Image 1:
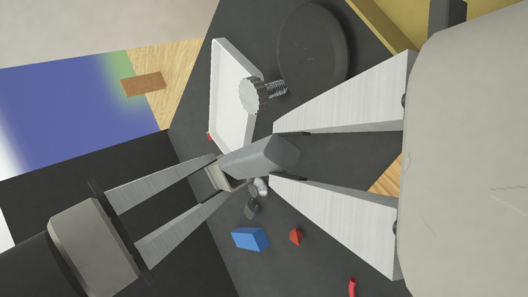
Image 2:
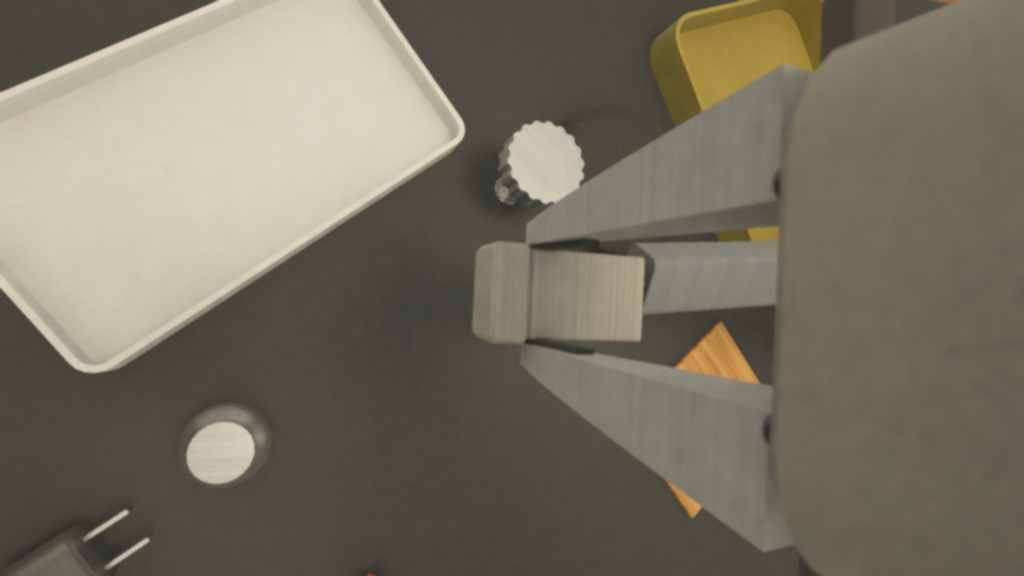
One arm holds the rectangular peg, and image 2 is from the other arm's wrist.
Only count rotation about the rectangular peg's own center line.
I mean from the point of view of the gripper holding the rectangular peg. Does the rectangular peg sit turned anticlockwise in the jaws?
No
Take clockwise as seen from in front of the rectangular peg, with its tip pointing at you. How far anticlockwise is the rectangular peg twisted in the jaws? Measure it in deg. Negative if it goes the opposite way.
29
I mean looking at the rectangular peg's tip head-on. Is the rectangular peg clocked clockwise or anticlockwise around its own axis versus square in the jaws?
Anticlockwise
